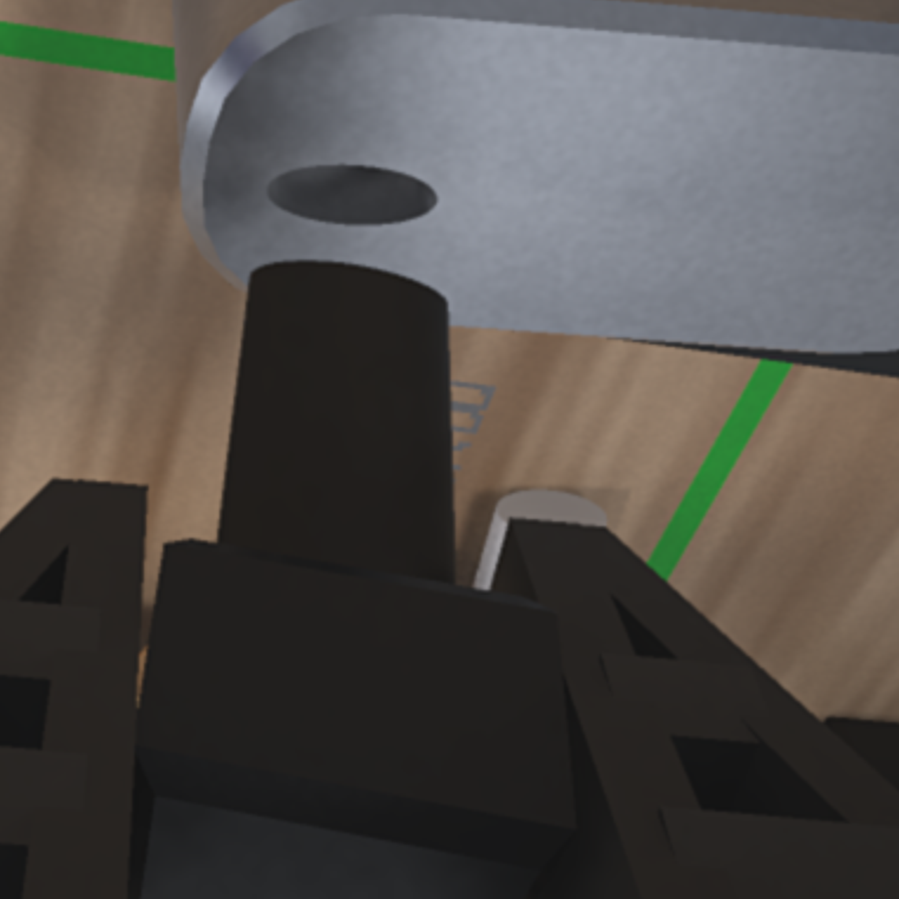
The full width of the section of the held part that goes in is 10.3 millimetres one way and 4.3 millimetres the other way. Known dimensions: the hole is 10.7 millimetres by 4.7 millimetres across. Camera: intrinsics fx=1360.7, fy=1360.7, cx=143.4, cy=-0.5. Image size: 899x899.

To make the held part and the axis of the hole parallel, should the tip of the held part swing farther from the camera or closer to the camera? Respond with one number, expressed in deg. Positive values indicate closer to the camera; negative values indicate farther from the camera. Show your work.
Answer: If it were straight, the held part would be seen about 43° from end-on
It's seen about 48° from end-on
Its tail end leans 48 - 43 = 5° farther from the camera, so its tip points closer to the camera
Answer: -5

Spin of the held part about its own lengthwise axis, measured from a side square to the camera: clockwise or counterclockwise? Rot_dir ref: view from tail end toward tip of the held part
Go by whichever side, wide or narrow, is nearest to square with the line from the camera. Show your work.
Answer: Across its tip, its midline runs from (252, 271) to (445, 301)
Square to the camera, that would run from (251, 279) to (447, 294)
So it's rolled about 7° clockwise
Answer: Clockwise

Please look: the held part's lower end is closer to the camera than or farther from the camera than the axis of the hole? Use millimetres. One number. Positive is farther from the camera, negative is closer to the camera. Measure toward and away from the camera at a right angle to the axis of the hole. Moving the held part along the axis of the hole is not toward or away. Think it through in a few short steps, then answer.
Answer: Tip at (348, 286), hole at (352, 195)
Gap along the axis ≈ 13.3 mm
Pushed straight in, it lands at (318, 135)
Its miss has a component of 64.8 px closer to the camera
Scale that way ≈ 13.06 px/mm
Offset = 64.8 / 13.06 = 5.0 mm
Answer: -5.0

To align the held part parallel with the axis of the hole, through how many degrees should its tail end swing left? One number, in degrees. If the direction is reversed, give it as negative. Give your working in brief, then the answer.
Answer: Tip at (348, 286)
20 mm back along its center line: (330, 663)
If it were straight, that would be at (417, 636)
The difference has a component of 92.1 px left
At about 25.31 px/mm, that's 92.1 / 25.31 = 3.6 mm
Its tail end leans asin(3.6 / 20) = 10° that way, so its tip points right
Answer: -10

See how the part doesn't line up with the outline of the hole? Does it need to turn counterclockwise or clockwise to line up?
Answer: clockwise

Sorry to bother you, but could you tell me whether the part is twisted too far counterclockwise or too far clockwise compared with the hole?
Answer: Counterclockwise

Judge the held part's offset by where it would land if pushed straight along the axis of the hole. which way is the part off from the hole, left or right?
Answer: left

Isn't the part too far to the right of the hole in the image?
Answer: No
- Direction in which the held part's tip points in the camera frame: [0.15, -0.59, 0.79]
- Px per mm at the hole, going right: 16.3
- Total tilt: 11°
